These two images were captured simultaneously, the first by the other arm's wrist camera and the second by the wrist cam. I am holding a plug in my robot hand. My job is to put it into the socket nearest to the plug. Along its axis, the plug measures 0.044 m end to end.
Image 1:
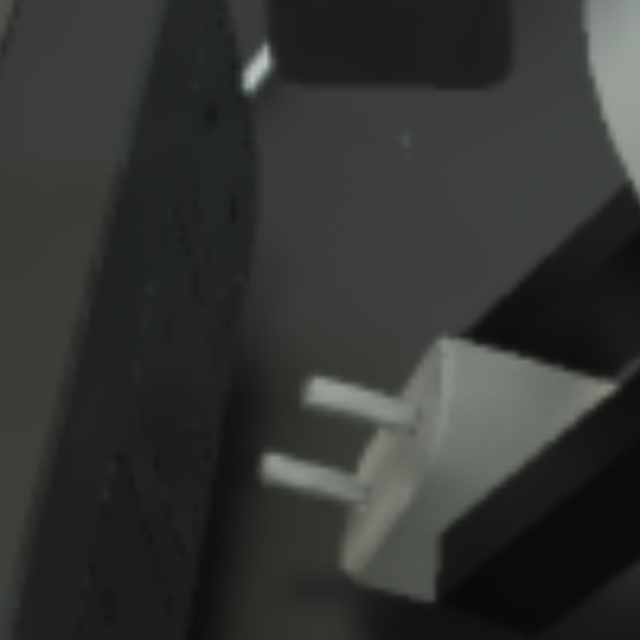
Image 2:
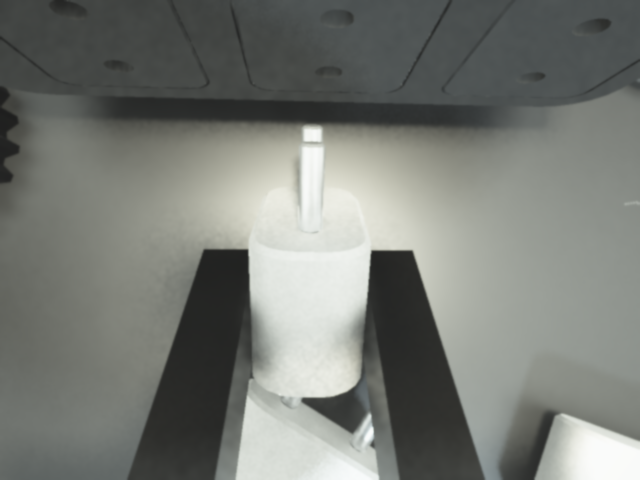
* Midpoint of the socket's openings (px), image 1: (179, 381)
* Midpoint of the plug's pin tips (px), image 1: (281, 429)
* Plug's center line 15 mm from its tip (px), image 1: (387, 458)
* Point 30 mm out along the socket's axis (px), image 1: (406, 379)
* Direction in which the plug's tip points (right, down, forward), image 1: [-0.92, -0.30, -0.26]
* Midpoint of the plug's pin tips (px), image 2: (312, 133)
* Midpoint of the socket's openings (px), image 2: (332, 48)
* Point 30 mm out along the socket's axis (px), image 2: (331, 222)
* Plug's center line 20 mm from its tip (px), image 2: (310, 234)
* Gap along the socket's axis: 13.0 mm
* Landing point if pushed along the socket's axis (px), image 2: (313, 64)
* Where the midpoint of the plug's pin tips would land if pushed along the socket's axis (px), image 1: (184, 430)
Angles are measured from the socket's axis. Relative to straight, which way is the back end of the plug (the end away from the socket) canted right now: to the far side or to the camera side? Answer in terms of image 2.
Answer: Far side
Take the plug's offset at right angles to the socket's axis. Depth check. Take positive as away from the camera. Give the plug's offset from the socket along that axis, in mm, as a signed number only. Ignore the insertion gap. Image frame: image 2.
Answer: +6.1
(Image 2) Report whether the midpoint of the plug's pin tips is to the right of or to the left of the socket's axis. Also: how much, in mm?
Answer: 3.5 mm left
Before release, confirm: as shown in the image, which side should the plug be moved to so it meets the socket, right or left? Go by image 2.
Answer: Right
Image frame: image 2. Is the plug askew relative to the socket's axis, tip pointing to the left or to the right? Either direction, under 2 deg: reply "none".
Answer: none
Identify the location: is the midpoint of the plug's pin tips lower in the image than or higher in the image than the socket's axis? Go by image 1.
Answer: Lower
